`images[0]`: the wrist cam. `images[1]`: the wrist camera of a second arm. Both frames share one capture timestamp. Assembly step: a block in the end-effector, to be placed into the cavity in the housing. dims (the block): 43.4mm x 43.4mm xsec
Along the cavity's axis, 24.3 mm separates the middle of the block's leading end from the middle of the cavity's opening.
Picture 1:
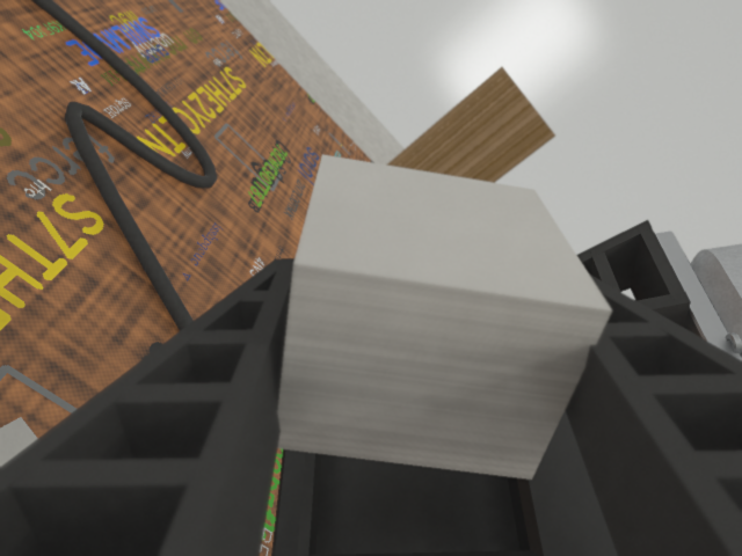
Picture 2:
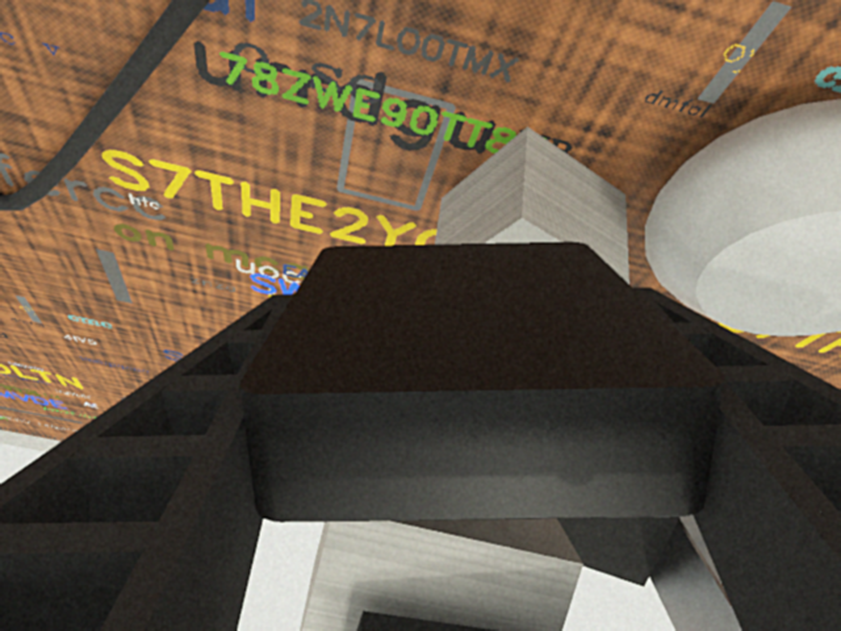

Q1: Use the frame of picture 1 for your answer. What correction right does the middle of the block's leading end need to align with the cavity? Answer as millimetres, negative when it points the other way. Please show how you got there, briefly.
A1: Leading end at x=400, y=376, cavity at x=412, y=444
Gap along the axis ≈ 24.3 mm
Pushed straight in, it lands at x=401, y=433
Its miss has a component of 11.2 px left
Scale that way ≈ 4.37 px/mm
Offset = 11.2 / 4.37 = 2.6 mm
=> 2.6
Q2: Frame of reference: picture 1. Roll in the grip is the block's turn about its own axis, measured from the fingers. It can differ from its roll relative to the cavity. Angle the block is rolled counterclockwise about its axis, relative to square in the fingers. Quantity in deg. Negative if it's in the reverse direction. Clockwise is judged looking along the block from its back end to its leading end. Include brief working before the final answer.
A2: Across its leading end, its midline runs from x=291, y=361 to x=506, y=390
Square in the fingers, that would run from x=291, y=361 to x=506, y=390
So it's rolled about 0°
=> 0
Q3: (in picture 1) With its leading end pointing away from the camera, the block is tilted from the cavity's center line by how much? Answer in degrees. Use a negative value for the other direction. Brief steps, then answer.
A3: Leading end at x=400, y=376
30 mm back along its center line: x=434, y=244
If it were straight, that would be at x=398, y=273
The difference has a component of 36.5 px away from the camera
At about 4.31 px/mm, that's 36.5 / 4.31 = 8.5 mm
Its back end leans asin(8.5 / 30) = 16° that way, so its leading end points towards the camera
=> -16
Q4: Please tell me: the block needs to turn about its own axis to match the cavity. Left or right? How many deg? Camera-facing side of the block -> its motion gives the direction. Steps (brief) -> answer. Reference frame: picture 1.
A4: Across its leading end, its midline runs from x=291, y=361 to x=506, y=390
Matched to the cavity, that would run from x=291, y=363 to x=505, y=388
So it's rolled about 2° left
=> Right, 2°
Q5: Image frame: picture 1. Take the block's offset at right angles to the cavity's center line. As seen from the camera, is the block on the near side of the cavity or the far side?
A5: far
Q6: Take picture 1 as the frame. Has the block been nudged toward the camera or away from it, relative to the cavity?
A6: Away from it
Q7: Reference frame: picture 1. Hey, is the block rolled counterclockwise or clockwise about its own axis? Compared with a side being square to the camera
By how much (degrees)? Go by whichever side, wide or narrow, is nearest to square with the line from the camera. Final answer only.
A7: Counterclockwise, 11°
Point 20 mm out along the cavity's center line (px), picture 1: x=413, y=399
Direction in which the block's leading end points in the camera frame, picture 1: [-0.16, 0.84, 0.51]
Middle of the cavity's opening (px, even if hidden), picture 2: x=462, y=379
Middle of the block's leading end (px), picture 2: x=448, y=483
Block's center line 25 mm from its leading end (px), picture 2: x=416, y=596
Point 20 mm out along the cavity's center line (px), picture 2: x=462, y=472
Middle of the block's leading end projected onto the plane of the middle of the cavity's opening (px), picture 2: x=447, y=374
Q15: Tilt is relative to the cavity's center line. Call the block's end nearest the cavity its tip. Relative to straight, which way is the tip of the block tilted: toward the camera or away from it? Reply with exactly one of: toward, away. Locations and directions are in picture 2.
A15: away
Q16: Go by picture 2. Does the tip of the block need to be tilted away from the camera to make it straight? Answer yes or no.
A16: no
